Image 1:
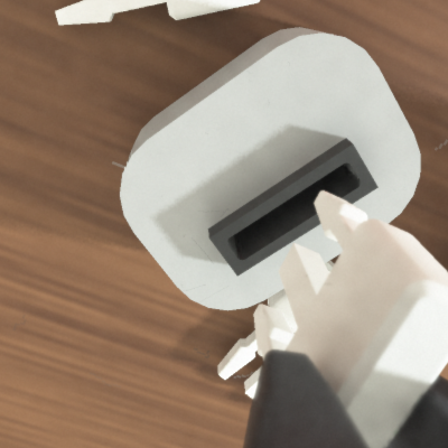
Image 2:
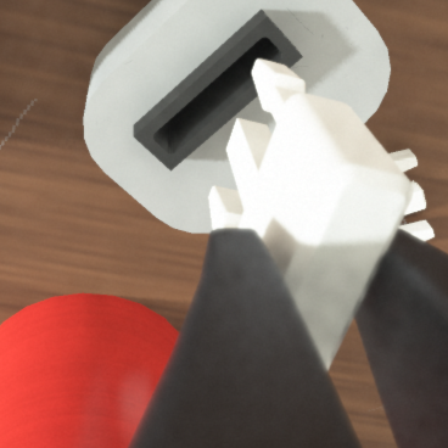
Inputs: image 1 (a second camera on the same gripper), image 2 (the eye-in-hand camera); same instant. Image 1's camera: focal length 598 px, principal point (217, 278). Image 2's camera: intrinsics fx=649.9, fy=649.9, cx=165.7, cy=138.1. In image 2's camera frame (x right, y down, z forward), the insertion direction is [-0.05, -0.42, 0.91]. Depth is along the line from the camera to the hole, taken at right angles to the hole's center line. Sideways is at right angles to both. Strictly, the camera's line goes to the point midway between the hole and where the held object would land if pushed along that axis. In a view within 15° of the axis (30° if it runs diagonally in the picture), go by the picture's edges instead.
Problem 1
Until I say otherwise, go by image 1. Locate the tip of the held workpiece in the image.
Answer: (298, 260)
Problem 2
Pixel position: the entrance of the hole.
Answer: (292, 213)
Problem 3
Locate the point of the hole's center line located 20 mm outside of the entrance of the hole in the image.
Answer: (316, 260)
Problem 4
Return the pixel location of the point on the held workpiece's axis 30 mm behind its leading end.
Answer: (351, 386)
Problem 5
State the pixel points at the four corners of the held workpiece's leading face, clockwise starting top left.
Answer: (321, 189), (347, 201), (277, 325), (252, 315)
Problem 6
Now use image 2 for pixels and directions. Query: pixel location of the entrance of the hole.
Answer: (216, 97)
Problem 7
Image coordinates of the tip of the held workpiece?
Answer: (245, 135)
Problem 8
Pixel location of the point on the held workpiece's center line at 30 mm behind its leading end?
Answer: (299, 277)
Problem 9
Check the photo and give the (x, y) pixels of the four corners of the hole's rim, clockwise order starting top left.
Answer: (150, 136), (265, 34), (285, 56), (171, 156)
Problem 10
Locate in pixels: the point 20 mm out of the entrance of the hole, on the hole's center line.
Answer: (235, 154)
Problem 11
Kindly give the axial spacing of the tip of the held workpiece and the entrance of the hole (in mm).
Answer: 17 mm
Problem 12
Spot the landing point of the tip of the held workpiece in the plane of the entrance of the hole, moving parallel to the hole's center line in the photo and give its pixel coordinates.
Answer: (227, 89)
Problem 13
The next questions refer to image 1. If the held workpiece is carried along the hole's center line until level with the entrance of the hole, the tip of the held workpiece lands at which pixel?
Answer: (280, 219)
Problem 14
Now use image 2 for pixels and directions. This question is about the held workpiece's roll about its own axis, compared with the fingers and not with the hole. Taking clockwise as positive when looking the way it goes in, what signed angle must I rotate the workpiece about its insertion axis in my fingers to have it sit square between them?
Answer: -13°
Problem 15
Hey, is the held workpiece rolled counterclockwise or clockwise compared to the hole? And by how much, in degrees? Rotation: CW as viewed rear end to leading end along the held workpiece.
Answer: Counterclockwise, 31°
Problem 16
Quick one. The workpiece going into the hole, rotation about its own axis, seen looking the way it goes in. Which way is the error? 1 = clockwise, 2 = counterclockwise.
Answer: 2
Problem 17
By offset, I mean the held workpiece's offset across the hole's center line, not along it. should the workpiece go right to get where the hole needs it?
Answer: no
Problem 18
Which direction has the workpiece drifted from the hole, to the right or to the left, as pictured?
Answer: It has drifted to the right.
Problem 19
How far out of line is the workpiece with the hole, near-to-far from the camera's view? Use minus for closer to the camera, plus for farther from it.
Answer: -1 mm
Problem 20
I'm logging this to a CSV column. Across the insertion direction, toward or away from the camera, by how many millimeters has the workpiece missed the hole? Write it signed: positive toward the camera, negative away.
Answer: 1
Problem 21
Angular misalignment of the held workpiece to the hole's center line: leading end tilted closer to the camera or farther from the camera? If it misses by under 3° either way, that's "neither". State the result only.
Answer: neither
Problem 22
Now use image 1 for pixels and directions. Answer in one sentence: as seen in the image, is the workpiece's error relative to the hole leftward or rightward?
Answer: Its error is leftward.
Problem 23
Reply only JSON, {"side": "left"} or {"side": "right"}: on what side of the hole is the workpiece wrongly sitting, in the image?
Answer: {"side": "left"}
